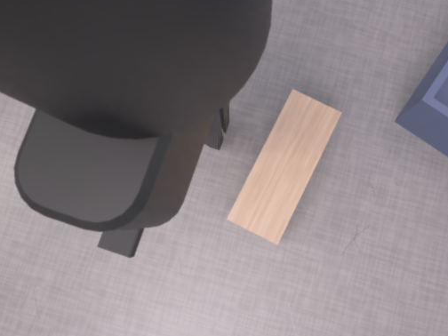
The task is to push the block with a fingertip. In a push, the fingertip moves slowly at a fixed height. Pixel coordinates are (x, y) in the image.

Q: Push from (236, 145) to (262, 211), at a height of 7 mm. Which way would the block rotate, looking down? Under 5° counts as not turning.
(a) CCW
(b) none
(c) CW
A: a
